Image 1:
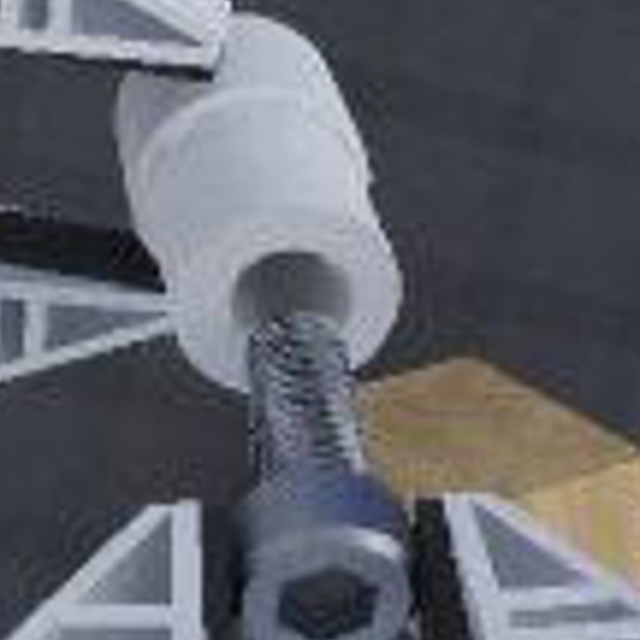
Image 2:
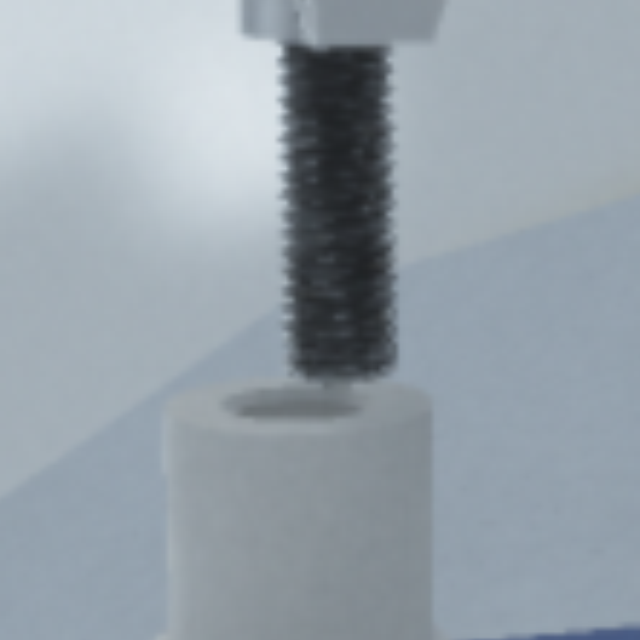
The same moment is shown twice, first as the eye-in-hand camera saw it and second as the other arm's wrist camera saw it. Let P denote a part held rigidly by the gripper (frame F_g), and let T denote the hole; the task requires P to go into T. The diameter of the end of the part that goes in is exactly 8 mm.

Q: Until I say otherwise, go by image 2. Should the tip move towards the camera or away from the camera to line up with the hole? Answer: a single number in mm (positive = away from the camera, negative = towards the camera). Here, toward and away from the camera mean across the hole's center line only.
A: -0.9
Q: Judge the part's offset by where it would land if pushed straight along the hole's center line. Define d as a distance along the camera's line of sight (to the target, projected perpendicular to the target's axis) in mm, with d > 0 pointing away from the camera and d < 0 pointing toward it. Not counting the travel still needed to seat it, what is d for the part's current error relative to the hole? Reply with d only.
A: 0.9
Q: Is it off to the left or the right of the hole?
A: right
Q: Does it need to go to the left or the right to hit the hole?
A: left
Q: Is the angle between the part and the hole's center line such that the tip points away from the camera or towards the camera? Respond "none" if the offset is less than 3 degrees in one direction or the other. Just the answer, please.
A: Away
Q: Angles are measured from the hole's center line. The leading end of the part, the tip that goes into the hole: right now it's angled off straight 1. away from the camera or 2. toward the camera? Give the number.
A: 1
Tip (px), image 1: [295, 349]
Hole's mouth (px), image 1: [287, 303]
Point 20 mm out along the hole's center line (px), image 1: [339, 460]
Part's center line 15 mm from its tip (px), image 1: [309, 465]
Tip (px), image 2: [340, 367]
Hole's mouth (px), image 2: [298, 402]
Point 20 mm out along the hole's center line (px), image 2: [292, 108]
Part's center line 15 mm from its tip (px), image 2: [337, 151]
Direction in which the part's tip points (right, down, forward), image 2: [0.03, 0.99, 0.13]
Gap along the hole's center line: 2.2 mm
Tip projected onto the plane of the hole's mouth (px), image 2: [340, 399]
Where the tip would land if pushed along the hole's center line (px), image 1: [290, 334]
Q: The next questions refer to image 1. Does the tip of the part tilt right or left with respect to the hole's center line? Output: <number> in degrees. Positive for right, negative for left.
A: 6
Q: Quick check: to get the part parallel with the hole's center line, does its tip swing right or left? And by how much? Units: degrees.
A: 6 degrees left
